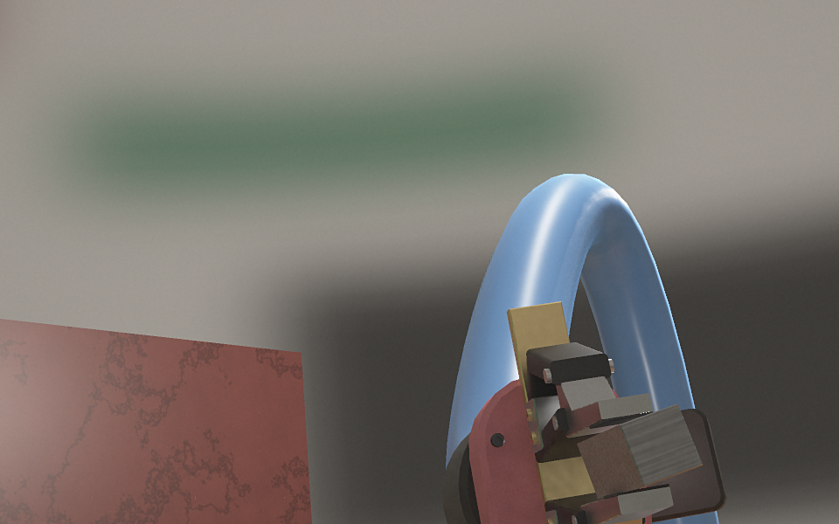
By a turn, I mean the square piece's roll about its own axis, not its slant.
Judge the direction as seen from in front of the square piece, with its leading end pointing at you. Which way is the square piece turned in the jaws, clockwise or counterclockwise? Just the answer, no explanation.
Counterclockwise
